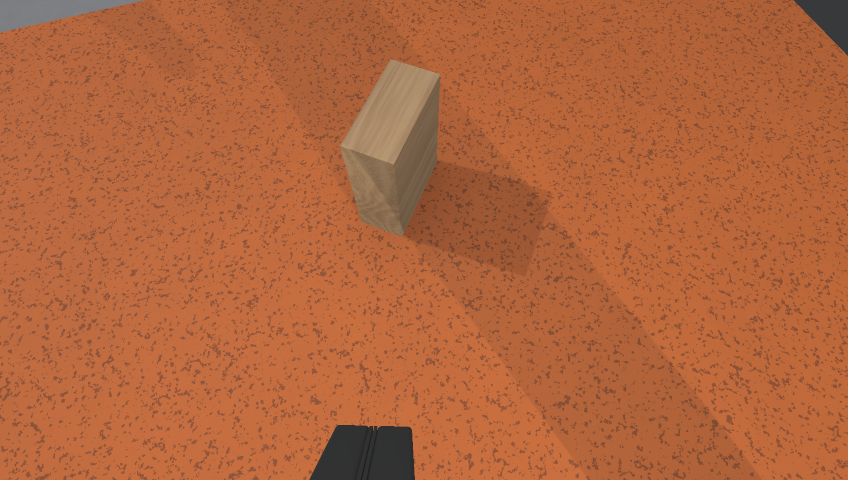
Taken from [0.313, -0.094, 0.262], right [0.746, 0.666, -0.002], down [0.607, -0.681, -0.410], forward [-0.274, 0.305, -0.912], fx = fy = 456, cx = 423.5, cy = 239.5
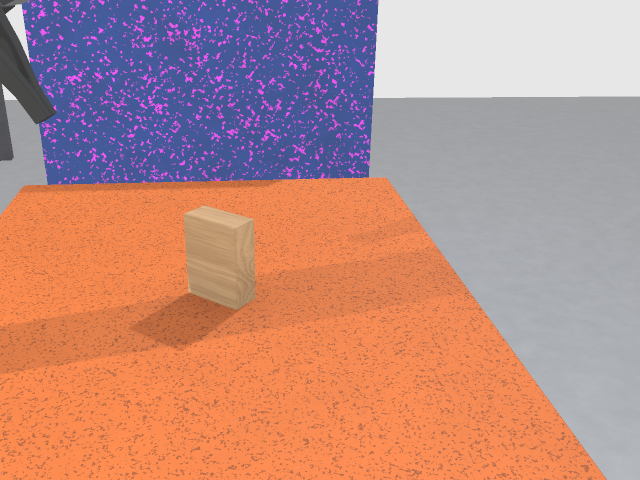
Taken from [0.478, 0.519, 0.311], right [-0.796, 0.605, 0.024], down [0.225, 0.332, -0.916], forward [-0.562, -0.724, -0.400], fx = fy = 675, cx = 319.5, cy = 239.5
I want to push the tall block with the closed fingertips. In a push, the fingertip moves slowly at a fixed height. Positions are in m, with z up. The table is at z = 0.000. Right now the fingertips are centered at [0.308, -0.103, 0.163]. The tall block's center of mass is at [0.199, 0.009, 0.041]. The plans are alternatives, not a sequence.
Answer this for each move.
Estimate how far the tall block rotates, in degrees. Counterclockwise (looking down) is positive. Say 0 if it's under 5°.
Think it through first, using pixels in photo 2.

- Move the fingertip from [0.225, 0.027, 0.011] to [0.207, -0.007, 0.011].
Center of mass: [220, 256]
Path: [206, 300] to [205, 281]
Looking along the push, its line passes 0.014 m left of the center of mass.
Pushing on the left turns it clockwise.
Answer: -29

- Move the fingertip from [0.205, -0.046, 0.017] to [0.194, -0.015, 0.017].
Center of mass: [220, 256]
Path: [188, 260] to [213, 269]
Looking along the push, its line passes 0.013 m left of the center of mass.
Pushing on the left turns it clockwise.
Answer: -9

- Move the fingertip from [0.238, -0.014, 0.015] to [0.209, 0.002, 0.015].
Center of mass: [220, 256]
Path: [173, 282] to [208, 281]
Looking along the push, its line passes 0.001 m left of the center of mass.
The fingertip meets that side 49° from head-on, so it slides along it, and the force ends up left of the center of mass.
That turns it clockwise.
Answer: -24
